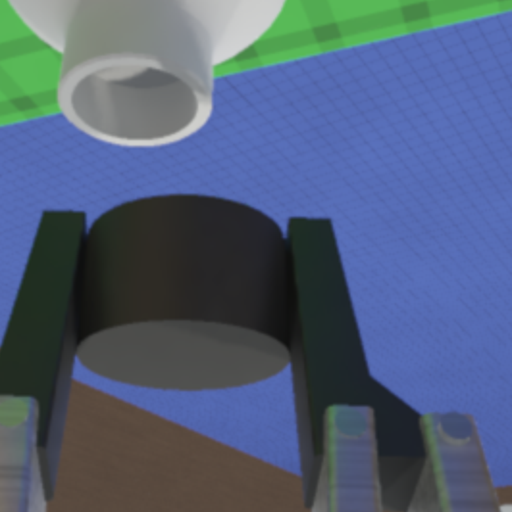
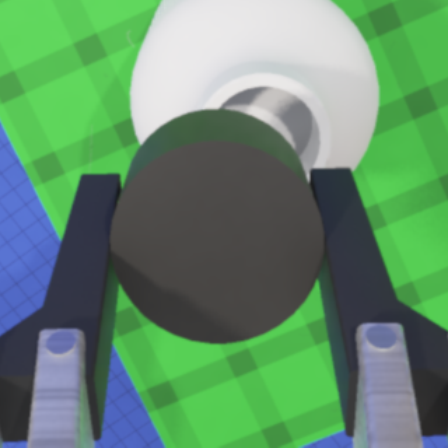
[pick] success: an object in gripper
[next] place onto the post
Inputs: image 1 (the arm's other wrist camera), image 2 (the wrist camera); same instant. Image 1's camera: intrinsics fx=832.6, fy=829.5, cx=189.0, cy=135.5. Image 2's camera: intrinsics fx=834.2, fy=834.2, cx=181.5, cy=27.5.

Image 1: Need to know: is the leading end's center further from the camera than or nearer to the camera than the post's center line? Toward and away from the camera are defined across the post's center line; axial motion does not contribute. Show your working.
Image 1: leading end at (186, 241), post at (134, 105)
Image 2: leading end at (215, 198), post at (263, 141)
Let g be the gap along the axis, d the offset away from image 1's camera, and s the offset to the right in image 1
s ≈ 12.0 mm
In image 1 it looks 25.6 mm out along the axis: 0.81 g + 0.59 d - 0.02 s = 25.6
In image 2 it looks 9.2 mm out along the axis: 0.3 g - 0.93 d - 0.23 s = 9.2
Solving: g = 33.4 mm, d = -2.1 mm
So: nearer
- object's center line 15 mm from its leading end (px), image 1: (184, 314)
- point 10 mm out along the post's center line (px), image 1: (131, 143)
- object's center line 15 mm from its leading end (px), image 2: (216, 226)
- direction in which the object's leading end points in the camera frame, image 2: [0.03, -0.15, 0.99]
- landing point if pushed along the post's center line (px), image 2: (214, 148)
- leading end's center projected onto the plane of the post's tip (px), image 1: (190, 102)
